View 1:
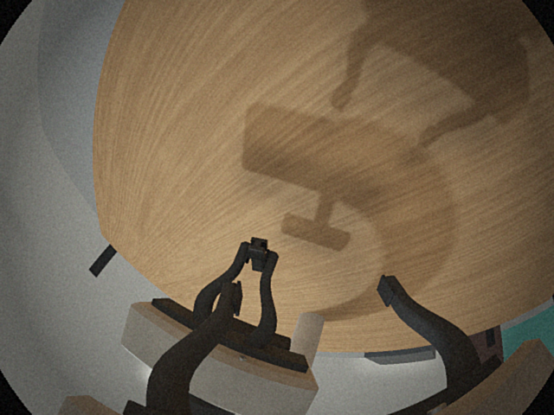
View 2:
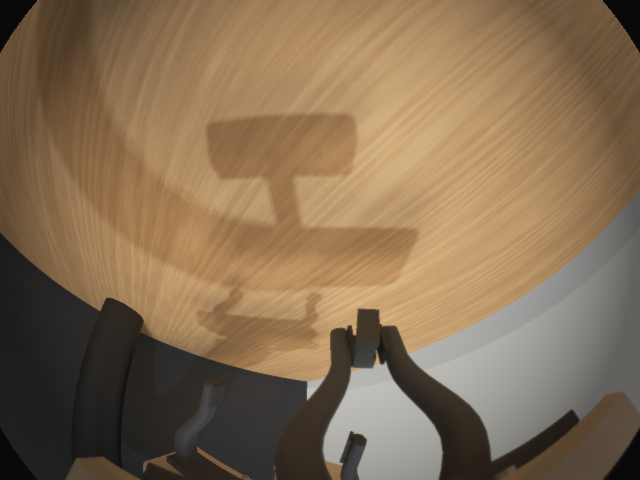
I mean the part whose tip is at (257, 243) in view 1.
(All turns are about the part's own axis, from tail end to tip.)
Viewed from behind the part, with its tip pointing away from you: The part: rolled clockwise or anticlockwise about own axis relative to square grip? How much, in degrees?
9° clockwise
